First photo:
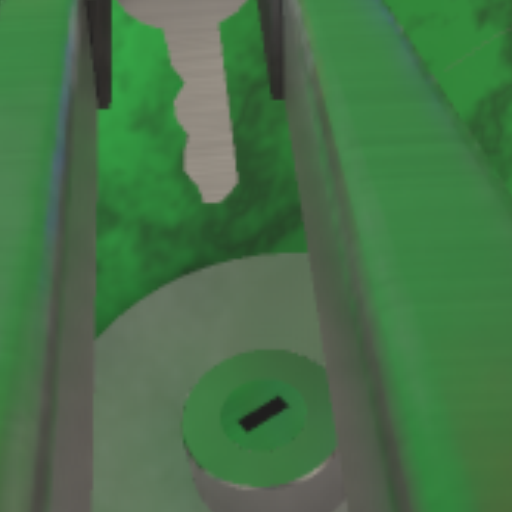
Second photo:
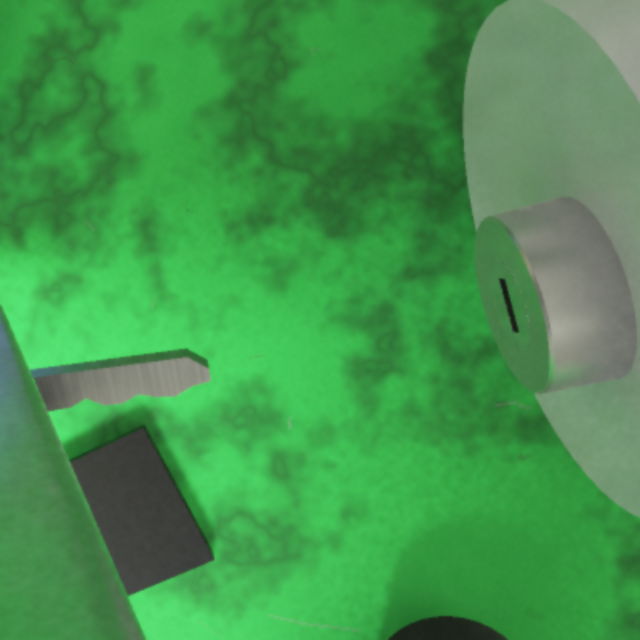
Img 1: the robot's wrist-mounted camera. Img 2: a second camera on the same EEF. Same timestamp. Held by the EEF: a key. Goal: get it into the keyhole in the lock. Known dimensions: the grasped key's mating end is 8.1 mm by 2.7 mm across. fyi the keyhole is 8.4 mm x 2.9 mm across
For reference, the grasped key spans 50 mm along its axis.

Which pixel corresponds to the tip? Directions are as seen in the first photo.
(212, 197)
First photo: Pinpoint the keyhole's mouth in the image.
(263, 414)
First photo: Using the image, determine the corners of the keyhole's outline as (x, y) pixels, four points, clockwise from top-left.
(237, 421), (279, 395), (289, 407), (246, 433)
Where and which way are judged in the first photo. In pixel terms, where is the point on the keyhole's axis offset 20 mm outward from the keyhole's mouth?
(241, 322)
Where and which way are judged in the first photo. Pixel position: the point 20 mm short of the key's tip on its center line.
(197, 80)
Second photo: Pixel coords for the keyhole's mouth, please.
(509, 305)
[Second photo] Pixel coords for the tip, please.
(209, 370)
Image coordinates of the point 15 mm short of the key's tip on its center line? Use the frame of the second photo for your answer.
(117, 382)
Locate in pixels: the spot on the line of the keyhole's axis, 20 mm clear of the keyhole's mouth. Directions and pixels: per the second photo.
(366, 338)
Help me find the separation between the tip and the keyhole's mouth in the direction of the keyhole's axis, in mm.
44 mm
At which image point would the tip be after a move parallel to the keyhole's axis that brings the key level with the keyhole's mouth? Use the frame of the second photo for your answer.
(505, 301)
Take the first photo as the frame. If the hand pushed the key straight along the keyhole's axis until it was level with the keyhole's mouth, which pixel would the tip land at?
(261, 406)
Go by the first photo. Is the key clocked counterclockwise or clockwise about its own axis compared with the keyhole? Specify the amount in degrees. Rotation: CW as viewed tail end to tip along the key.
Clockwise, 29°
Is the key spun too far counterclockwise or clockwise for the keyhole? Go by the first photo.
Clockwise
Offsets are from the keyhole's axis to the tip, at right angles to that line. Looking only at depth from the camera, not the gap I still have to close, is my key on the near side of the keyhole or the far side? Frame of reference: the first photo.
It's on the far side.
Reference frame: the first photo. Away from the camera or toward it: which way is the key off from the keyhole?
away
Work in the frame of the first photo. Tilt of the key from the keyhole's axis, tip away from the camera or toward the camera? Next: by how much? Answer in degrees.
Toward, 4°
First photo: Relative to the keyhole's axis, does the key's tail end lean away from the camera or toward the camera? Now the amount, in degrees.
Away, 4°
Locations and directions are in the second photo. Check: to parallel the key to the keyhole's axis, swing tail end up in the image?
No
